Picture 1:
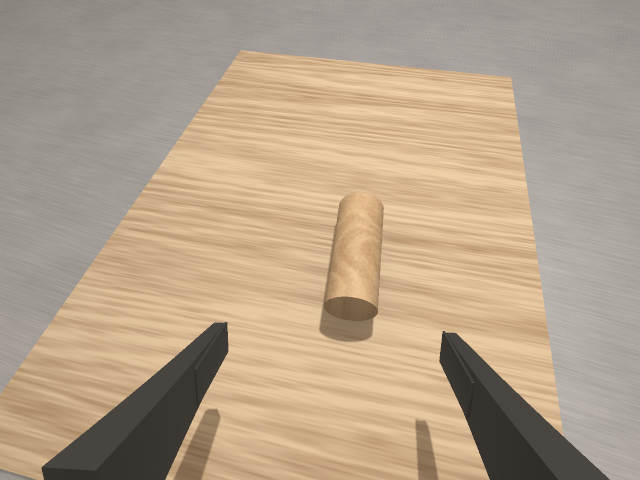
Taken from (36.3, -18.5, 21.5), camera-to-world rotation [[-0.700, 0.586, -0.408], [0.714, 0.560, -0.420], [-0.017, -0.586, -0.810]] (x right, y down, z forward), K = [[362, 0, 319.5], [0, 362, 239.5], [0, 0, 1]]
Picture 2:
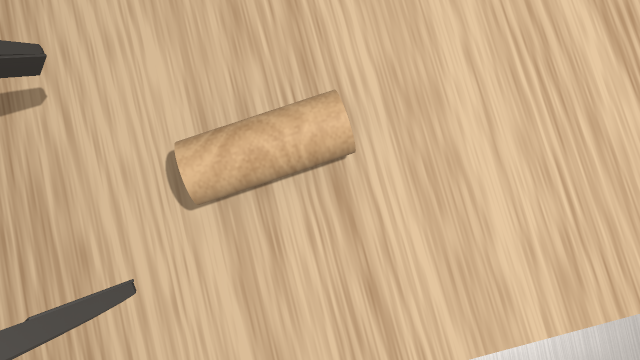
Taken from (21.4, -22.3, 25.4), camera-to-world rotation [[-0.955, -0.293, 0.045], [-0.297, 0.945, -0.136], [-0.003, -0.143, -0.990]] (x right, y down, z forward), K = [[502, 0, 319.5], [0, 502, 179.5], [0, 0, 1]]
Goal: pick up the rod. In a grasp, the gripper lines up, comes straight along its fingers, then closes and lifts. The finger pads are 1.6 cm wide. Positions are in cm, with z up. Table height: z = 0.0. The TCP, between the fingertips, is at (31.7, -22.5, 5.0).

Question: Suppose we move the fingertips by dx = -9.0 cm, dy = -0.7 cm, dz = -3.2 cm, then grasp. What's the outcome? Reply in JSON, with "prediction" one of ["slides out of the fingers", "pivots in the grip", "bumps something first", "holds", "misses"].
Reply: {"prediction": "bumps something first"}

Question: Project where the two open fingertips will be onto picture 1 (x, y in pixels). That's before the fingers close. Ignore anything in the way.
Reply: (343, 252) and (497, 257)

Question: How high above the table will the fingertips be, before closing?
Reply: 1.8 cm

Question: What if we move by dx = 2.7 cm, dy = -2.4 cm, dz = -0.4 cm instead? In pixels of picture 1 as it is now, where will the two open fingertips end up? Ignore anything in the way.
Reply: (154, 346) and (362, 355)

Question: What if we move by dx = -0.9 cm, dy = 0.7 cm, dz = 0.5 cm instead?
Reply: (250, 329) and (468, 339)
